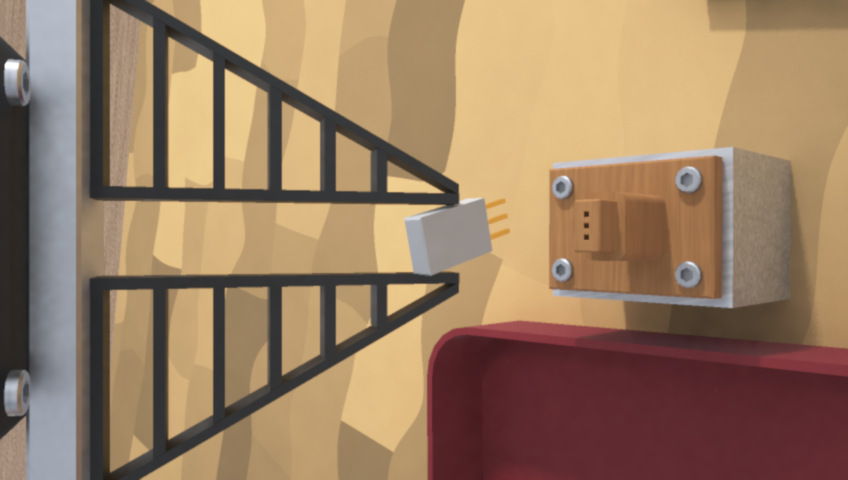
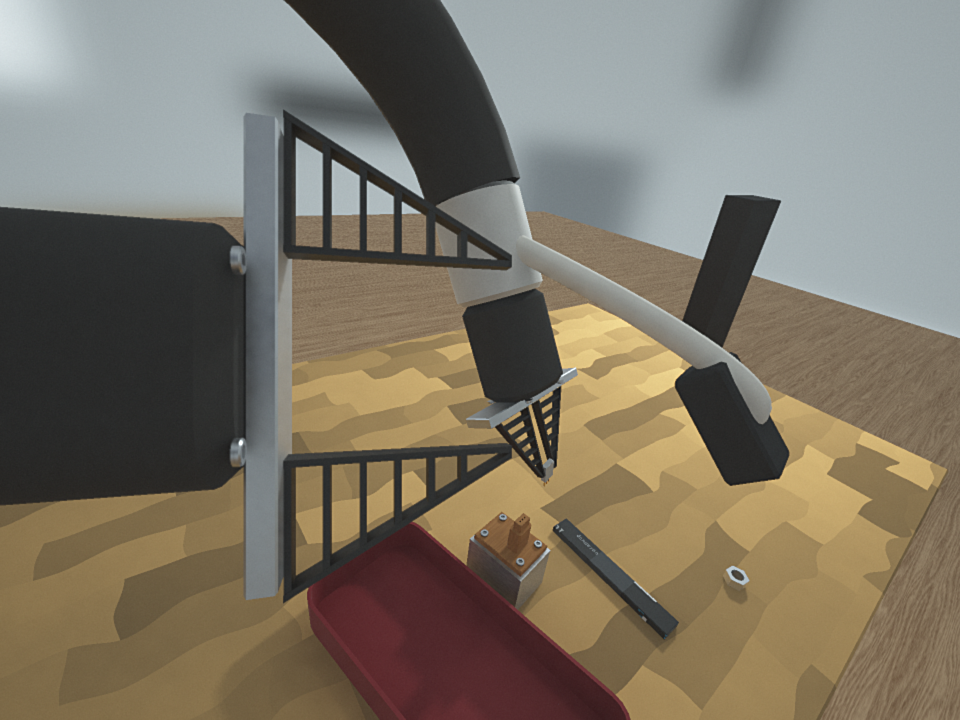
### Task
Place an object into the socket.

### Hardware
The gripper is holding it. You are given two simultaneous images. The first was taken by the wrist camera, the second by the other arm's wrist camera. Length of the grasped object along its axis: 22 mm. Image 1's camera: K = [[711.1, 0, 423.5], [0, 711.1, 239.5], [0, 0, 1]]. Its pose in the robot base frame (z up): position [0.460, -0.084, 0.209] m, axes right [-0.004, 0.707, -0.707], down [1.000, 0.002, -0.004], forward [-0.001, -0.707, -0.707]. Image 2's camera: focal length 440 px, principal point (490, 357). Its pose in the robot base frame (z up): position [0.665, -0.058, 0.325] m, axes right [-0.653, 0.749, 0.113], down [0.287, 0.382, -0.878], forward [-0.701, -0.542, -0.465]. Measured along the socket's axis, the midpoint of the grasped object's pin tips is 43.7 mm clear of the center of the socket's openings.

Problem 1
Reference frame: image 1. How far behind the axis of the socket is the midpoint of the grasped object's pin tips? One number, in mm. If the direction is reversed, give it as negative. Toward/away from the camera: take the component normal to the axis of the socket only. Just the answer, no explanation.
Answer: -12.0

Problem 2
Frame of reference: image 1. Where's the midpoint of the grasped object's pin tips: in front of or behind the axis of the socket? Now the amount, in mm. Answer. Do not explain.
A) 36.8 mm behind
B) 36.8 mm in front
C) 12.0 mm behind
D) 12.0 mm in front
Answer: D

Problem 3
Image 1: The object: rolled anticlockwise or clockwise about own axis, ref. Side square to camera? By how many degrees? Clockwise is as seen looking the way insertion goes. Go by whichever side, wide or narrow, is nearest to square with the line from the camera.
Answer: clockwise, 14°

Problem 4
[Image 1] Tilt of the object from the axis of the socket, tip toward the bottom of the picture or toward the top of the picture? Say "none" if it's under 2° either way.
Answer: up
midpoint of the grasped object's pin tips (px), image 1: (505, 215)
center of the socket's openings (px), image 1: (586, 225)
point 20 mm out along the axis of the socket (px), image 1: (532, 224)
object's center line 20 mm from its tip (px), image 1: (423, 244)
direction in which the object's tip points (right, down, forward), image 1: [0.68, -0.24, 0.69]
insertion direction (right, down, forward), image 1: [0.71, 0.00, 0.71]
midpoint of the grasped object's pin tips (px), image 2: (546, 483)
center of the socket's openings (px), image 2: (522, 519)
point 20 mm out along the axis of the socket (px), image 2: (526, 499)
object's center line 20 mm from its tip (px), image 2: (547, 464)
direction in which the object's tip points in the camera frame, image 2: [0.04, 0.78, 0.62]
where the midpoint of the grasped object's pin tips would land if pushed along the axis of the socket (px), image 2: (536, 528)
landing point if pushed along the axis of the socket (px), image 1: (636, 221)
